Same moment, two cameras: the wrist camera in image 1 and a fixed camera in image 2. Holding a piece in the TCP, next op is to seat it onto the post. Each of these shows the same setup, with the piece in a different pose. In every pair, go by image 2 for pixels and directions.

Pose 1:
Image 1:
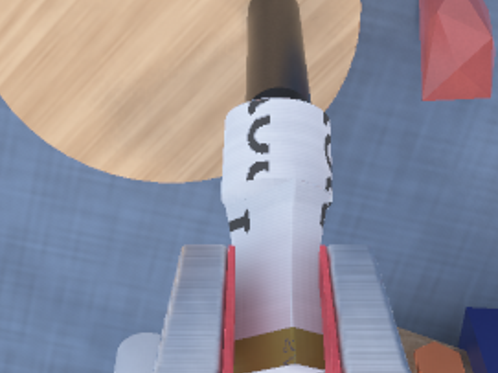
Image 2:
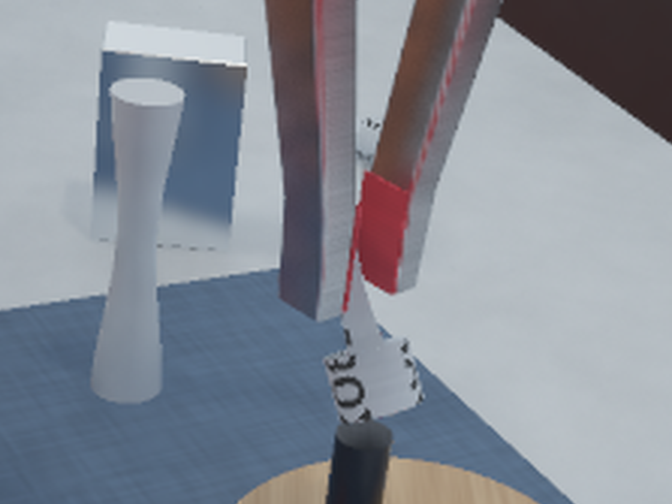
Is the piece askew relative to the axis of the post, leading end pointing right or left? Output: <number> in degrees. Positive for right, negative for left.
23.6
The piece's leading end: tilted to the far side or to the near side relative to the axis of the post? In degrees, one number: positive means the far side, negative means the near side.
-24.1
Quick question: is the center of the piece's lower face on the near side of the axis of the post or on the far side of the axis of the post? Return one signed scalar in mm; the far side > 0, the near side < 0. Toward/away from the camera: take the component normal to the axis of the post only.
-2.3
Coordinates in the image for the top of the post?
(364, 434)

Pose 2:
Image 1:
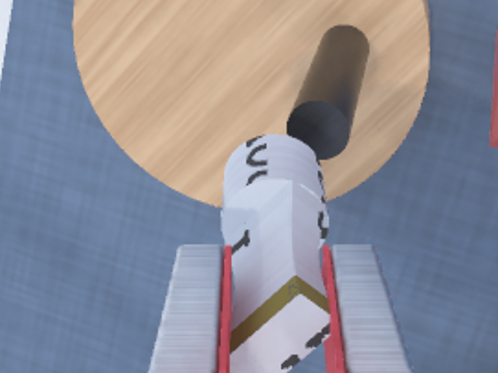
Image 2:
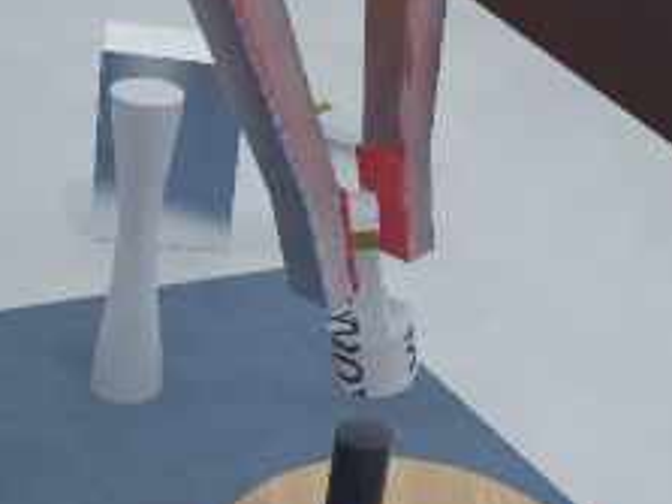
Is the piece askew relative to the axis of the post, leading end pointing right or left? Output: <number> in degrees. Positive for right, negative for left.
12.8
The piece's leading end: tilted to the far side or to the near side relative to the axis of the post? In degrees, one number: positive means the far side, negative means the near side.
4.9
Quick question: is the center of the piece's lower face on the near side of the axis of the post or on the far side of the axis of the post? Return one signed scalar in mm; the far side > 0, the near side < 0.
10.2
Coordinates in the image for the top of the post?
(364, 434)

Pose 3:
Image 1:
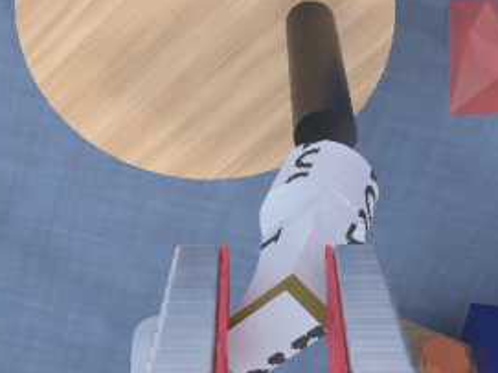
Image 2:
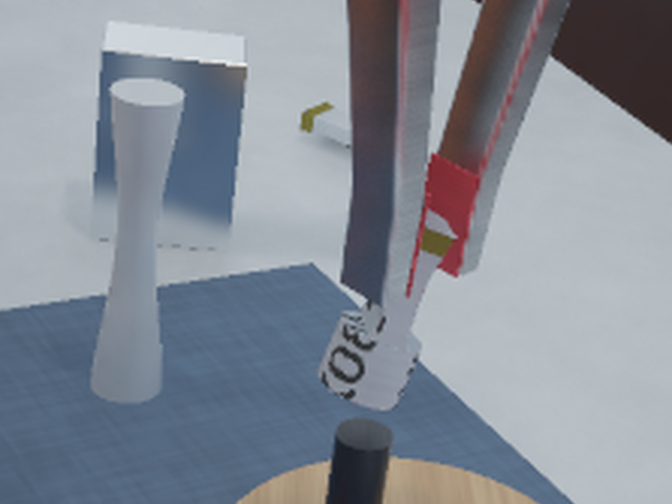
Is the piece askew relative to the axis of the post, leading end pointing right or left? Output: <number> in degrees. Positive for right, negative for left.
-14.1
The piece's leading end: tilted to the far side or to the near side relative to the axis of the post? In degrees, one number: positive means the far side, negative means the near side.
-11.4
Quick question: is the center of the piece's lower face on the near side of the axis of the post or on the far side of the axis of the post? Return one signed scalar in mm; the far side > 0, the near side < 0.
2.7
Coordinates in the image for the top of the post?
(364, 434)
